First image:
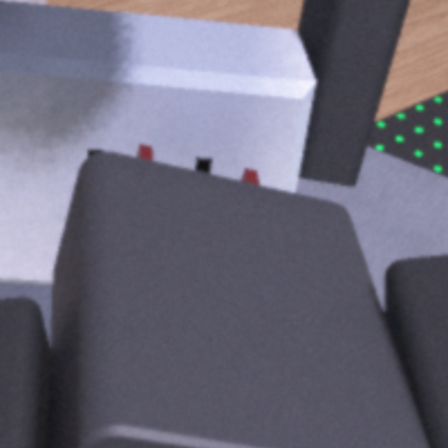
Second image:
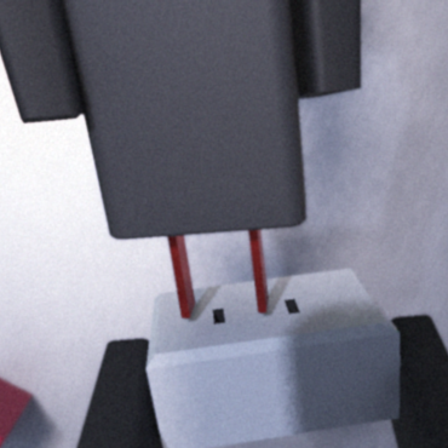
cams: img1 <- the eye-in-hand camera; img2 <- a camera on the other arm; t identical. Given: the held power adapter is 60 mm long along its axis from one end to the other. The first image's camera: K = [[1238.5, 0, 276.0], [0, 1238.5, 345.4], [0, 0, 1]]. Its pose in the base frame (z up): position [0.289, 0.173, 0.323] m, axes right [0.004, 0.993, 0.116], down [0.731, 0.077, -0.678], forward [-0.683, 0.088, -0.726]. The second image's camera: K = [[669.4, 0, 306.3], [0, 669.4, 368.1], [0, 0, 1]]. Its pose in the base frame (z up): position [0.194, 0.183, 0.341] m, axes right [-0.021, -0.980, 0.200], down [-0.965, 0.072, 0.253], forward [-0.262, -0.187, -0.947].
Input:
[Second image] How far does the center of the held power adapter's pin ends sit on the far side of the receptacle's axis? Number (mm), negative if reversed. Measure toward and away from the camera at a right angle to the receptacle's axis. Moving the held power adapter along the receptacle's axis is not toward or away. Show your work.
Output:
The second image: leading end at (226, 309), receptacle at (255, 311)
The first image: leading end at (191, 178), receptacle at (148, 178)
Let g be the gap along the axis, d the offset away from the second image's camera, and s the offset to the right in the second image
s ≈ -4.9 mm
In the second image it looks 0.8 mm out along the axis: 0.93 g + 0.38 d + 0.01 s = 0.8
In the first image it looks 0.4 mm out along the axis: 0.47 g + 0.86 d - 0.17 s = 0.4
Solving: g = 1.4 mm, d = -1.3 mm
=> -1.3

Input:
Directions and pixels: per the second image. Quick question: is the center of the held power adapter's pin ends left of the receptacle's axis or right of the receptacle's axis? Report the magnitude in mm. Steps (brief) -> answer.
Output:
Leading end at (226, 309), receptacle at (255, 311)
Gap along the axis ≈ 1.5 mm
Pushed straight in, it lands at (227, 317)
Its miss has a component of 28.8 px left
Scale that way ≈ 5.86 px/mm
Offset = 28.8 / 5.86 = 4.9 mm
=> left, 4.9 mm

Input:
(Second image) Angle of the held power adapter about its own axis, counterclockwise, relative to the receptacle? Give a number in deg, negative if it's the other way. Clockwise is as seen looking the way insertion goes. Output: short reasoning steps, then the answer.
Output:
Across its leading end, its midline runs from (184, 312) to (268, 306)
Matched to the receptacle, that would run from (184, 315) to (267, 304)
So it's rolled about 9° clockwise
=> -9

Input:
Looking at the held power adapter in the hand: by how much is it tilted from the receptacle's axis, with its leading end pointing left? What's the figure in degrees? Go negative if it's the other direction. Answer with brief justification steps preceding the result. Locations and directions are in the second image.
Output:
Leading end at (226, 309)
30 mm back along its center line: (199, 122)
If it were straight, that would be at (199, 122)
The difference has a component of 0.0 px left
At about 6.79 px/mm, that's 0.0 / 6.79 = 0.0 mm
Its back end leans asin(0.0 / 30) = 0° that way
=> 0

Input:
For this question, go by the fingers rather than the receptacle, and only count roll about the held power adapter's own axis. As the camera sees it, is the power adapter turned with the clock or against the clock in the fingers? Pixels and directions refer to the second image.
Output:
with

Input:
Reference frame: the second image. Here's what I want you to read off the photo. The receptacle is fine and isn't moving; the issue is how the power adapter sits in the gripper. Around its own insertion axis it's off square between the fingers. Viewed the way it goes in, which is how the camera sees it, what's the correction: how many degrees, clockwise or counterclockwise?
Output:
21 degrees counterclockwise

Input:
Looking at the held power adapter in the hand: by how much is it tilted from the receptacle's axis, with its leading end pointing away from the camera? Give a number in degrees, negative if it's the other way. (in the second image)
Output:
0

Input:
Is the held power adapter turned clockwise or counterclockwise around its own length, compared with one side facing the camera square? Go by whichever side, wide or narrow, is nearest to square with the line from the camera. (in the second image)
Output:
clockwise
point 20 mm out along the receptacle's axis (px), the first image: (156, 269)
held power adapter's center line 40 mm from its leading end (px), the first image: (222, 385)
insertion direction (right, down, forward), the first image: [-0.13, -0.58, 0.80]
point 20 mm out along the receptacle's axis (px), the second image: (241, 194)
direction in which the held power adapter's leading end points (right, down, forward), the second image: [0.08, 0.88, 0.46]
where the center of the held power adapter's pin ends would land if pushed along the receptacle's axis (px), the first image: (190, 173)

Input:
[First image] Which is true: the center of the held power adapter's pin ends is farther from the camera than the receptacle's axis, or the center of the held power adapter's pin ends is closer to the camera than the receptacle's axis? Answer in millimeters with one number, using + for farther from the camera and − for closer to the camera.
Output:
-0.2
